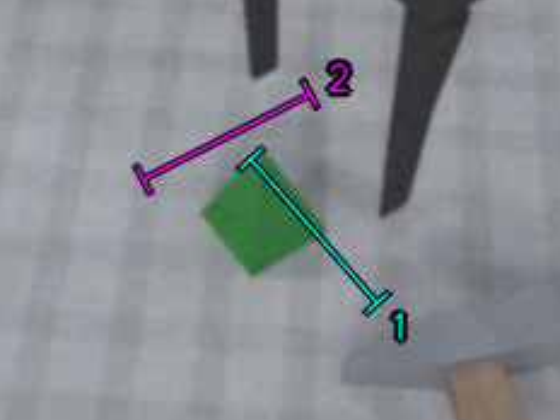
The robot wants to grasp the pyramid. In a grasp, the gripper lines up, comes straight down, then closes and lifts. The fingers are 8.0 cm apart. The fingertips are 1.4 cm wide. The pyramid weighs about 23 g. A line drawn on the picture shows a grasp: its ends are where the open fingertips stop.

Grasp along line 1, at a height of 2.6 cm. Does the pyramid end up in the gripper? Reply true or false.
true
